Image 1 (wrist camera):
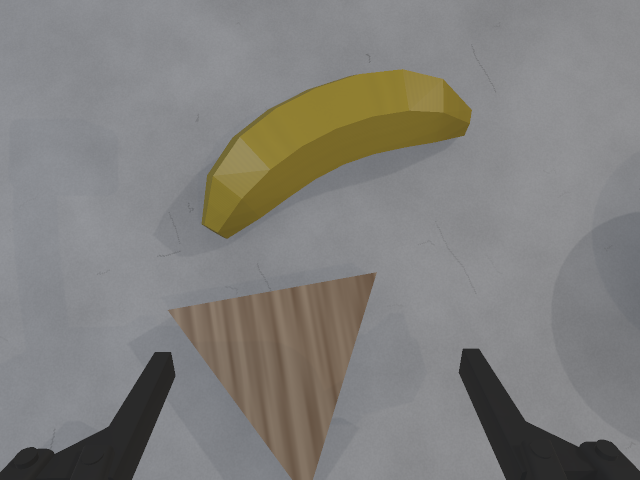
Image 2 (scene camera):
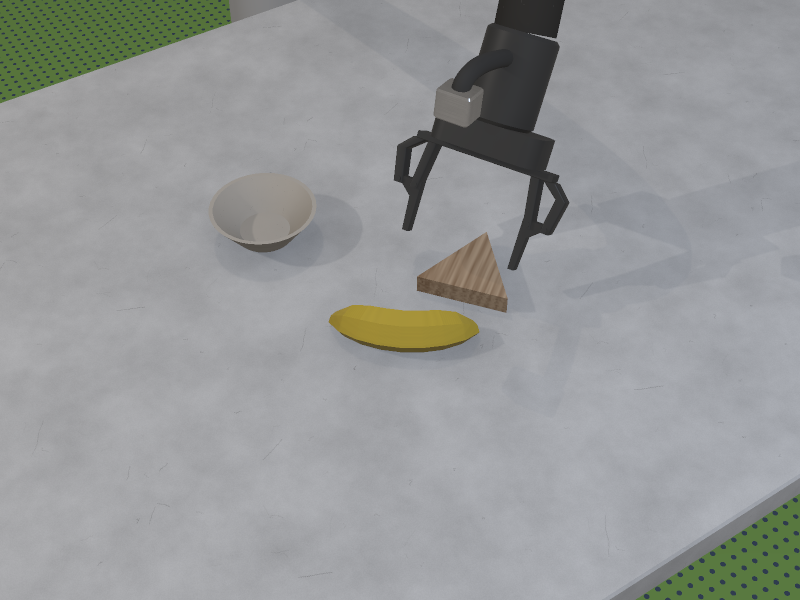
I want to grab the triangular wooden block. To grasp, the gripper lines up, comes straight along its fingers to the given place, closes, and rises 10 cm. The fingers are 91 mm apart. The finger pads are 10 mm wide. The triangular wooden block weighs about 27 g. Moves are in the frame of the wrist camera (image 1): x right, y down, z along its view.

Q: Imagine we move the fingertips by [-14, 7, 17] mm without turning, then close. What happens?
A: It slips out of the fingers as they lift.
